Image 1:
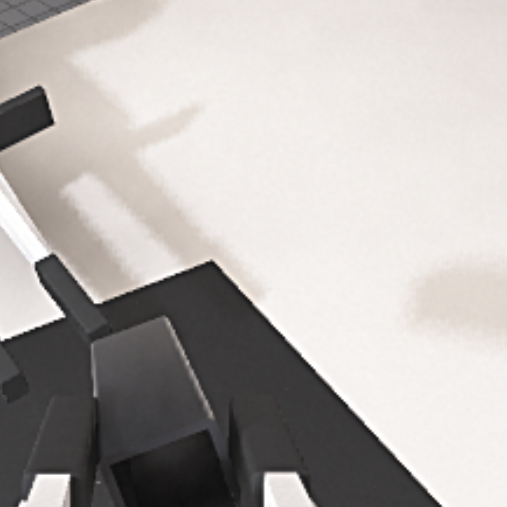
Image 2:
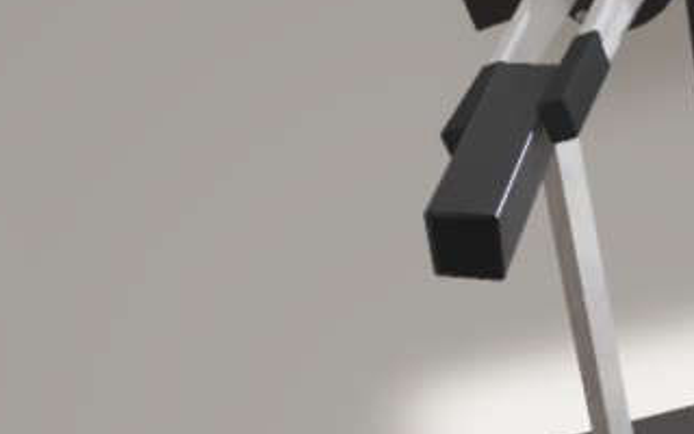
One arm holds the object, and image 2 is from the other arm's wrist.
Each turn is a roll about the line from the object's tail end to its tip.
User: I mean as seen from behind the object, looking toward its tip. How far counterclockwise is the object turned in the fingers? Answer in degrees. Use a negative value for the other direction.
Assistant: 20
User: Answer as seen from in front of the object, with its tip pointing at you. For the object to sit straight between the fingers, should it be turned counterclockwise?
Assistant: yes
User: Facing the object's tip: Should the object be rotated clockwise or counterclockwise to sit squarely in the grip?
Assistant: counterclockwise
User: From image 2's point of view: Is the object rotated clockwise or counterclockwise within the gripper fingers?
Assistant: clockwise
